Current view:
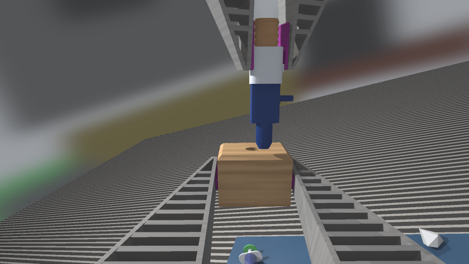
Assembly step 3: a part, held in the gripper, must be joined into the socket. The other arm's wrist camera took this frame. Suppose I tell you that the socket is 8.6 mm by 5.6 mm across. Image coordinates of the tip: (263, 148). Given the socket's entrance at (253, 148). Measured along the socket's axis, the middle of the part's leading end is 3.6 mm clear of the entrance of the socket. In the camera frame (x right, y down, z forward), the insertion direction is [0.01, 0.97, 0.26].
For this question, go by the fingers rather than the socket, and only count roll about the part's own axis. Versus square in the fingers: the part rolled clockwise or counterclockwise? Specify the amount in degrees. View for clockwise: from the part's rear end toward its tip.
Hard to tell from this view: somewhere between 44° clockwise and 15° clockwise. A closer look or another angle would help.
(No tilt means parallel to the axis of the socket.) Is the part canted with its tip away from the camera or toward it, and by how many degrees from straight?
Tip toward the camera, 3°
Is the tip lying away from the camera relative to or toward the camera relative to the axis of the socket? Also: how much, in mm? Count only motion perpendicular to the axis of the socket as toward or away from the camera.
toward, 9 mm
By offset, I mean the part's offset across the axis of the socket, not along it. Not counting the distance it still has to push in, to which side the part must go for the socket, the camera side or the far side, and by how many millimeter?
To the far side, 9 mm.
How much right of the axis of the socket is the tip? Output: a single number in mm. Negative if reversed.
6
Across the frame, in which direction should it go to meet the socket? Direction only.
left
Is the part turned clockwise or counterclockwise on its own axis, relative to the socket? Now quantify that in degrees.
Hard to tell from this view: probably between 19° clockwise and 9° counterclockwise. A closer look or another angle would help.
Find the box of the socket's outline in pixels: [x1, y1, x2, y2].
[245, 147, 260, 150]
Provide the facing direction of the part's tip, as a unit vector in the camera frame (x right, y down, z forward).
[0.01, 0.98, 0.20]
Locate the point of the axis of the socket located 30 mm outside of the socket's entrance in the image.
(253, 94)
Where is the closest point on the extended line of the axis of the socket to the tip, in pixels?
(253, 142)
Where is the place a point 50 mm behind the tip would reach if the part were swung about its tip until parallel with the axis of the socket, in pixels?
(266, 43)
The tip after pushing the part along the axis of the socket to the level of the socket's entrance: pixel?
(263, 155)
